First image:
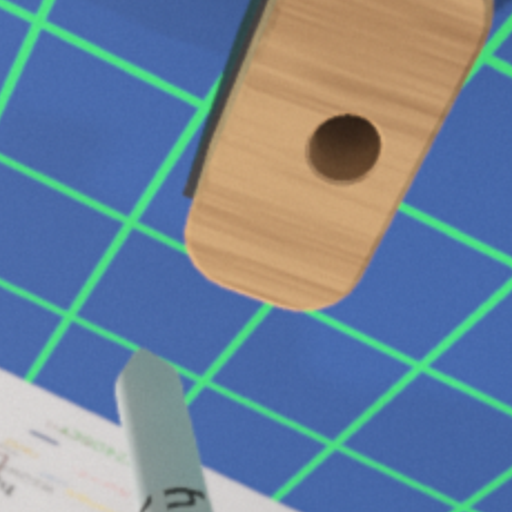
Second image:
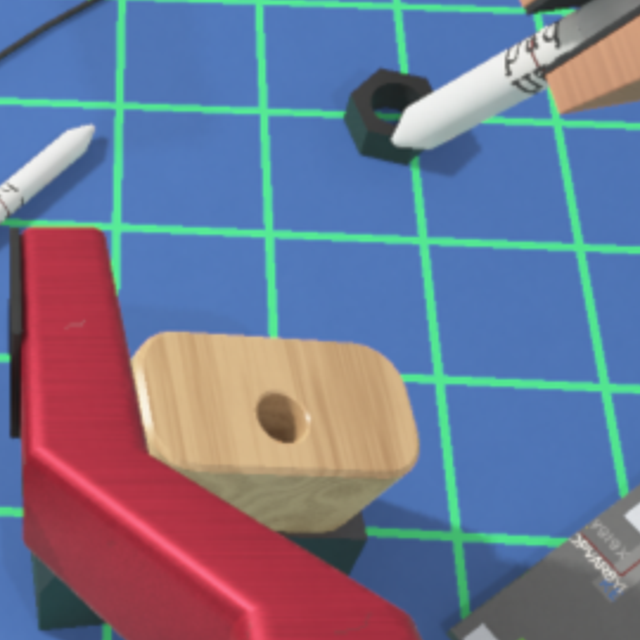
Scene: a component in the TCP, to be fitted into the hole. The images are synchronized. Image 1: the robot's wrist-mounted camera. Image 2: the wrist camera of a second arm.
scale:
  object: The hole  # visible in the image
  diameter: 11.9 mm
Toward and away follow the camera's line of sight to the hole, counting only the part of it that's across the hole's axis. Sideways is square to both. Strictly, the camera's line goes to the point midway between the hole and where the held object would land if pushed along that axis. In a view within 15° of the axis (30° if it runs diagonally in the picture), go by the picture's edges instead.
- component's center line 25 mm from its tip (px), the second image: (484, 92)
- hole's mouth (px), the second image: (283, 416)
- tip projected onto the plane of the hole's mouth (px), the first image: (208, 138)
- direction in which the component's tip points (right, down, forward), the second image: [-0.36, 0.32, 0.88]
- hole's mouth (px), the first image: (344, 149)
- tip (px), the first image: (141, 355)
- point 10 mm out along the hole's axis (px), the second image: (303, 396)
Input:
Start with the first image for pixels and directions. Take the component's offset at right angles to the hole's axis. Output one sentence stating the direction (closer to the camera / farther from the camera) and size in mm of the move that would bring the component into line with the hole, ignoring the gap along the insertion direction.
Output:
Move it 1.9 mm closer to the camera.
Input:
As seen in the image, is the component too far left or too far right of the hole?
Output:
Too far left
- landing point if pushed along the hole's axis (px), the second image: (238, 325)
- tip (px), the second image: (397, 140)
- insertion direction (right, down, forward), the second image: [-0.28, 0.56, 0.78]
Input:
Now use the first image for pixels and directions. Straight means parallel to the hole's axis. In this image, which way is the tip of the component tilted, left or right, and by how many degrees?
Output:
Left, 16 degrees
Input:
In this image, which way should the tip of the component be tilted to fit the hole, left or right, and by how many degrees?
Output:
Right, 16 degrees
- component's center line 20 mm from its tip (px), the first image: (159, 440)
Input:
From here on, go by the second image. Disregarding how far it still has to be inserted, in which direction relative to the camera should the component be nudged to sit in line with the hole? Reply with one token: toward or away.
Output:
toward
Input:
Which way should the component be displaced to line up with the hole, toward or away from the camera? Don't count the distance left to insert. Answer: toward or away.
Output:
toward
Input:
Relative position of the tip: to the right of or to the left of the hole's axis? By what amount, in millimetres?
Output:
left, 20.6 mm
